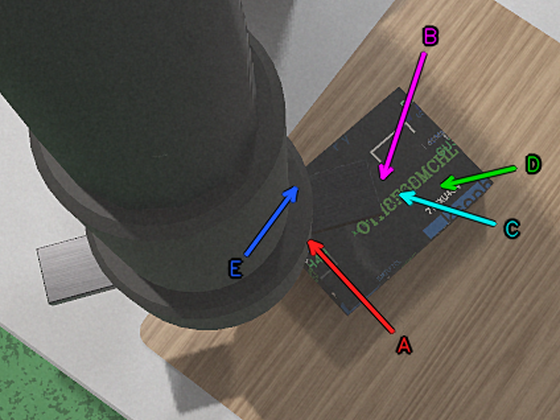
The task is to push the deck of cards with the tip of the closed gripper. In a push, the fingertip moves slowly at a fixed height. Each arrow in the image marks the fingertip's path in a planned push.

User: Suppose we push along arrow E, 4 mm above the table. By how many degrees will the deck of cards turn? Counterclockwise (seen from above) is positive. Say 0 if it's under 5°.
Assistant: -26
